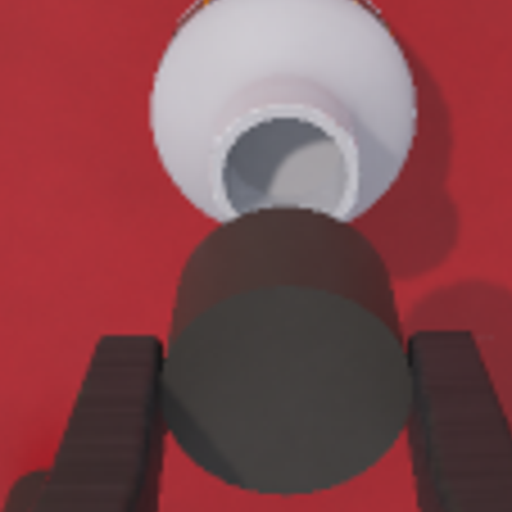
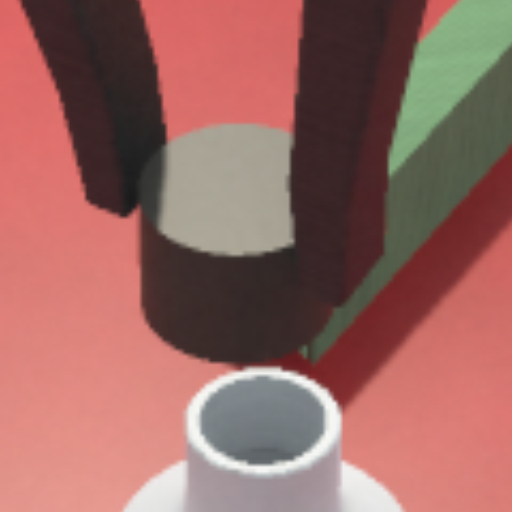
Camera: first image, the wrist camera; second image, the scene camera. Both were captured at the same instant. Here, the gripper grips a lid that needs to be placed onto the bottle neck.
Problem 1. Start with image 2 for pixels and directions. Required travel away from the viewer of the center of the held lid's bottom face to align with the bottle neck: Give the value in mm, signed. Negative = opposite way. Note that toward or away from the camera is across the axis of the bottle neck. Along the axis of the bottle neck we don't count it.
4.2
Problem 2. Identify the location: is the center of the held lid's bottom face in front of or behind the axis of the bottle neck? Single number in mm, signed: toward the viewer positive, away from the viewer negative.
4.2
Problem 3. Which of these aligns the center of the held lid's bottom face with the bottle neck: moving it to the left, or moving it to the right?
Right
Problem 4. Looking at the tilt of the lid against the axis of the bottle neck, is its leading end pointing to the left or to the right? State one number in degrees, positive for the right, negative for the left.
0
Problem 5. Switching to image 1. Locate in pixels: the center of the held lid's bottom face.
x=284, y=305
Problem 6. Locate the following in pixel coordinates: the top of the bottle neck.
x=285, y=177
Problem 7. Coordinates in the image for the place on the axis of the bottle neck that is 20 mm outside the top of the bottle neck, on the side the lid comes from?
x=286, y=244
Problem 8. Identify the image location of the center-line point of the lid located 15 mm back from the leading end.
x=285, y=381
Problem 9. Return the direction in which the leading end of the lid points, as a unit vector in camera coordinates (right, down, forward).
[0.00, -0.45, 0.89]
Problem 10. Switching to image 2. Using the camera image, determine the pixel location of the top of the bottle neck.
x=262, y=420
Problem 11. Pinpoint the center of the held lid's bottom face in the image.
x=237, y=299
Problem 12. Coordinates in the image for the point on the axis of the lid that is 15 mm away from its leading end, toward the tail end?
x=237, y=206
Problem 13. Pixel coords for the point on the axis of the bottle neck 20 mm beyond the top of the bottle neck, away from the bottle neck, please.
x=263, y=302
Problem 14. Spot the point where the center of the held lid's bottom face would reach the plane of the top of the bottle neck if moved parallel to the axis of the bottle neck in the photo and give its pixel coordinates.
x=238, y=443
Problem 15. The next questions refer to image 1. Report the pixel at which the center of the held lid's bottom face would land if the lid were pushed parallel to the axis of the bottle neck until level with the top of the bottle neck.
x=283, y=214
